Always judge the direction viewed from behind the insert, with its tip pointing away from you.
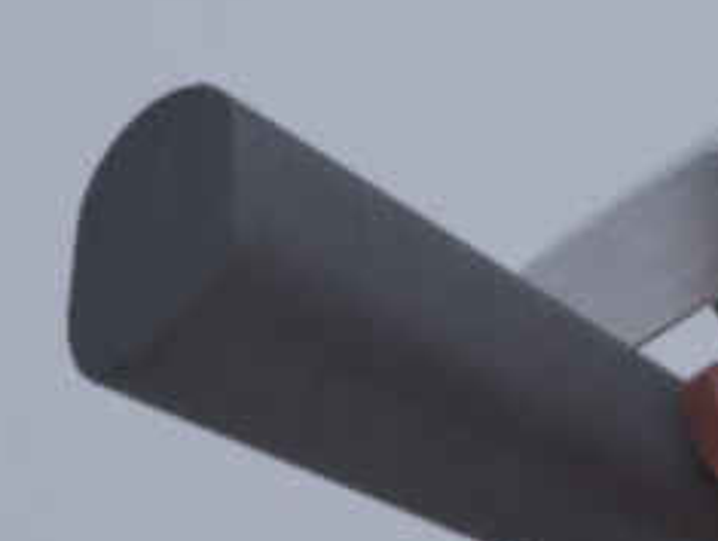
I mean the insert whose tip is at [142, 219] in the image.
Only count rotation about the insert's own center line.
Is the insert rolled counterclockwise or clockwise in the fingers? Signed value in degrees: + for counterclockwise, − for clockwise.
6
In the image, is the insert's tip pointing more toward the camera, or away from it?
toward
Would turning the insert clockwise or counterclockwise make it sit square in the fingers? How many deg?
6 deg clockwise
